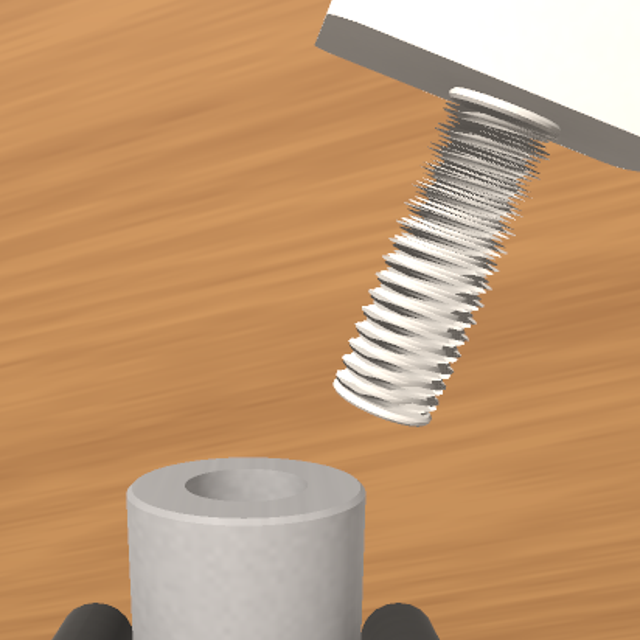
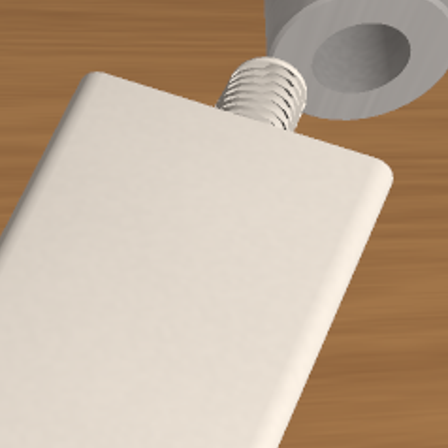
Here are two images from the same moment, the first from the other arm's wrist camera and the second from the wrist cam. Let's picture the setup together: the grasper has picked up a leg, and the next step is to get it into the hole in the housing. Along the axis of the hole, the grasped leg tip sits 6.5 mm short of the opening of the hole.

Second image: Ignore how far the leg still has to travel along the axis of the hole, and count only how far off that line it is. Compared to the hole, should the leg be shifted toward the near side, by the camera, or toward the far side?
Toward the far side, 4.6 mm.
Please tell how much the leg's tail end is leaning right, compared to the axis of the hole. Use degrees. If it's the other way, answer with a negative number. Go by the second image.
-16.2
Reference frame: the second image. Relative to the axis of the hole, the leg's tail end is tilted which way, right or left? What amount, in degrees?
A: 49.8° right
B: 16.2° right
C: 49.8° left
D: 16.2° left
D
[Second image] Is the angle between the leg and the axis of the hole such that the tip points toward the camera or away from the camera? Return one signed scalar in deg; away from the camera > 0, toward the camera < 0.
13.4
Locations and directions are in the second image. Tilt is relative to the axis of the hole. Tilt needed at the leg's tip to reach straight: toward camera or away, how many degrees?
Toward, 13.4°
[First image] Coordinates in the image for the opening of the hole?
(246, 484)
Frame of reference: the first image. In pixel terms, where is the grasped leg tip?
(380, 404)
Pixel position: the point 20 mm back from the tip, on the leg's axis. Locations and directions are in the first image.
(497, 128)
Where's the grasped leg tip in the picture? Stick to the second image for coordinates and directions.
(268, 89)
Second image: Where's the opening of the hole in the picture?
(360, 59)
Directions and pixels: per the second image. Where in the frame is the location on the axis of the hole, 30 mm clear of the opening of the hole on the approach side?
(386, 304)
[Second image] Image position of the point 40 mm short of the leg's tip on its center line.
(129, 384)
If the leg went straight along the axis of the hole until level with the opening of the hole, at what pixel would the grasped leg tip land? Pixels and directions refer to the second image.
(265, 42)
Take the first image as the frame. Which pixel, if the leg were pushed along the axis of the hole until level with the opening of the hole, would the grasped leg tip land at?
(377, 489)
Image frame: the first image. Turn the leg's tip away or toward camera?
toward
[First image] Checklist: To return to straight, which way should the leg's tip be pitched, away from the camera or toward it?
The tip should be pitched 6.5° toward the camera.
